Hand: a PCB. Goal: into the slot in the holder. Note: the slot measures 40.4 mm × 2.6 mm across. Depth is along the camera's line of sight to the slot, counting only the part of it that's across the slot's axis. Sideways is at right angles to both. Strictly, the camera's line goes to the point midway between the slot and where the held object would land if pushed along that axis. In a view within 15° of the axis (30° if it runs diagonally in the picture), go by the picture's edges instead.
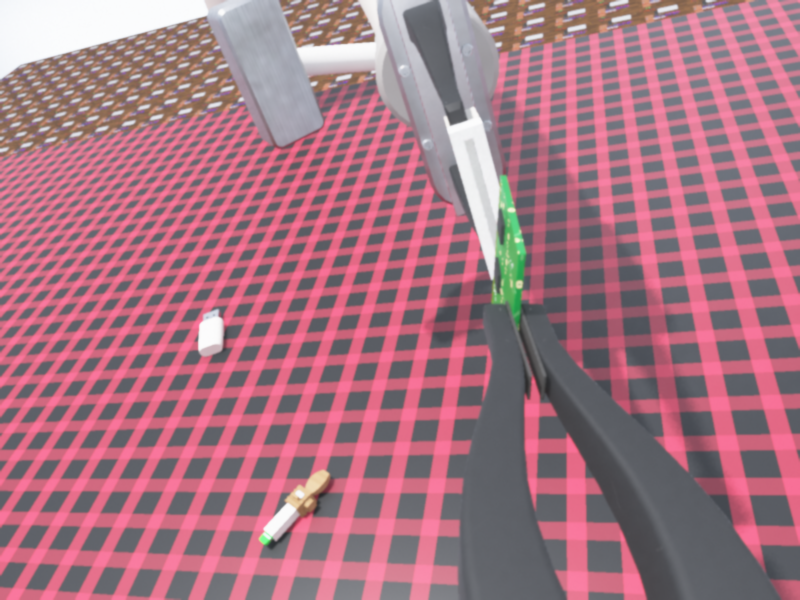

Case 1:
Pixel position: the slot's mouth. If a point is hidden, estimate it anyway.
[487, 205]

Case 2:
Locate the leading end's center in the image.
[498, 241]

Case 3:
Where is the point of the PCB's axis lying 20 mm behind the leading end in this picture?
[504, 276]

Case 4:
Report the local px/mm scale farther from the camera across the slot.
3.2

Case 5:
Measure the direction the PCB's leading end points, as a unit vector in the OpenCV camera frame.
[0.05, -0.51, 0.86]

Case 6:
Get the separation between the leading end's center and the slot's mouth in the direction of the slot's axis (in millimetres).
12

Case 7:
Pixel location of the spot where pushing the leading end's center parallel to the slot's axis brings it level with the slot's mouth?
[493, 227]

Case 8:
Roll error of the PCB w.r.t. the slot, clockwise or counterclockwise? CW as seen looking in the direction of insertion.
clockwise

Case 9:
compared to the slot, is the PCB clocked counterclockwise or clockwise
clockwise

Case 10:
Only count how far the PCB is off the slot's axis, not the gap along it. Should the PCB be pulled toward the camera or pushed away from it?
pulled

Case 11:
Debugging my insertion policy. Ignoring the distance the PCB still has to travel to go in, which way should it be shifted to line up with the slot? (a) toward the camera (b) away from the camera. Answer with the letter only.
a

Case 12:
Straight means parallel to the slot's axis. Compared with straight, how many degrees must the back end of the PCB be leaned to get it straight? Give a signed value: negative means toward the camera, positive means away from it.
-3°

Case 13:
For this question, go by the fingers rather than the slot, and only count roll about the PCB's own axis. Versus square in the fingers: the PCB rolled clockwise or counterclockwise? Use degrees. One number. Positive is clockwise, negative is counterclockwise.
0

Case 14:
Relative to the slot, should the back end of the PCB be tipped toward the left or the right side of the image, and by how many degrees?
Toward the right side, 4 degrees

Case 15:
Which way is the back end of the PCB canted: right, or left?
It's canted left.
